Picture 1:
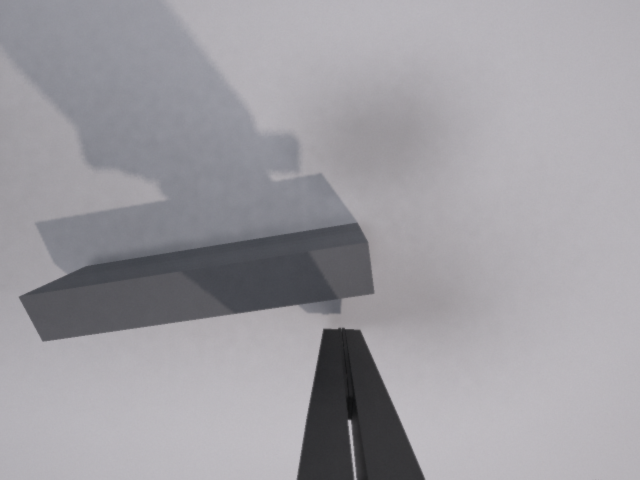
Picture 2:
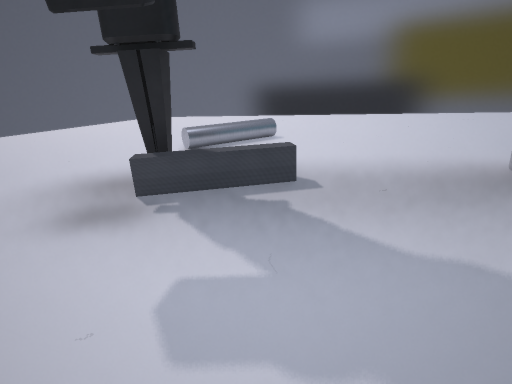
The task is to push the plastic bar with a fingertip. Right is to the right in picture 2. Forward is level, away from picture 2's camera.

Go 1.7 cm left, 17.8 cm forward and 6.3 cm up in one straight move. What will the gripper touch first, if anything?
Nothing
